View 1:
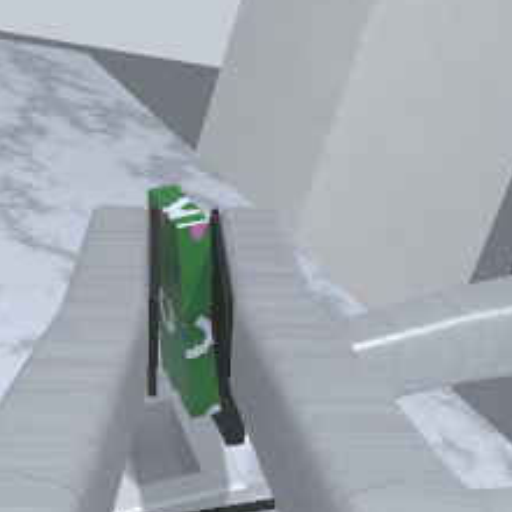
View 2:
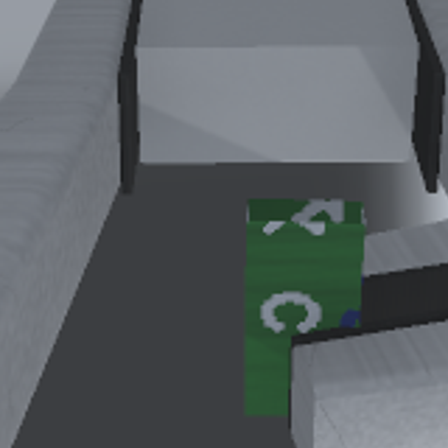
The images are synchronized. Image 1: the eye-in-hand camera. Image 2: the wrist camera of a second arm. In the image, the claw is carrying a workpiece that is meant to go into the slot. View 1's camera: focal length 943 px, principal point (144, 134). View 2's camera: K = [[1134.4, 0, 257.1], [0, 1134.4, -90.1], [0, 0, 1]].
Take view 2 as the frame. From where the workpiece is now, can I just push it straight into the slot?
No. Turn the workpiece 3 deg clockwise, as seen from its tail end. Shift the workpiece 3.8 mm left and 5.5 mm farther from the camera. Then push it straight in.
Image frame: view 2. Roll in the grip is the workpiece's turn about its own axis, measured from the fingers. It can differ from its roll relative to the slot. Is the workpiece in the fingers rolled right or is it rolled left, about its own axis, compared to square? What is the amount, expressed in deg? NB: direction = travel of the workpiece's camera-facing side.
17 deg left
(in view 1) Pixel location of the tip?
(190, 390)
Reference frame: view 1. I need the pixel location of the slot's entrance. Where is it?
(155, 439)
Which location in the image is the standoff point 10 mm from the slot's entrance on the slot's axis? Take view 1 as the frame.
(151, 388)
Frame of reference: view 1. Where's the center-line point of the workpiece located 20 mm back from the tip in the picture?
(182, 278)
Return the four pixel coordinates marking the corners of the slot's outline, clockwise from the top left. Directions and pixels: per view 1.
(113, 411), (169, 399), (202, 471), (139, 486)
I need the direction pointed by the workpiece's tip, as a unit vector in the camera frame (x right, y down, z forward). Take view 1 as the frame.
[0.08, 0.94, 0.34]
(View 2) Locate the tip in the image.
(305, 210)
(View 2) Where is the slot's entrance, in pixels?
(278, 112)
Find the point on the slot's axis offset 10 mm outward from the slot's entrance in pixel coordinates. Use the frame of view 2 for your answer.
(276, 178)
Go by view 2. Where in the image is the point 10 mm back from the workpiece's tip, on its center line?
(303, 273)
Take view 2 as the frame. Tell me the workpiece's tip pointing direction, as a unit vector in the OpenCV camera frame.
[0.01, -0.91, -0.41]
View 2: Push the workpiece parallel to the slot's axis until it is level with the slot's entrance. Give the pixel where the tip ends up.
(308, 139)
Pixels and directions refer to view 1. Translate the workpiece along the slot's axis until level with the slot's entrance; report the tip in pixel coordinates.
(194, 445)
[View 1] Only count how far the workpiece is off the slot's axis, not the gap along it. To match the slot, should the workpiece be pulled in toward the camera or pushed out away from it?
Pushed out
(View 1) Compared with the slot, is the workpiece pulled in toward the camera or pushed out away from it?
Pulled in
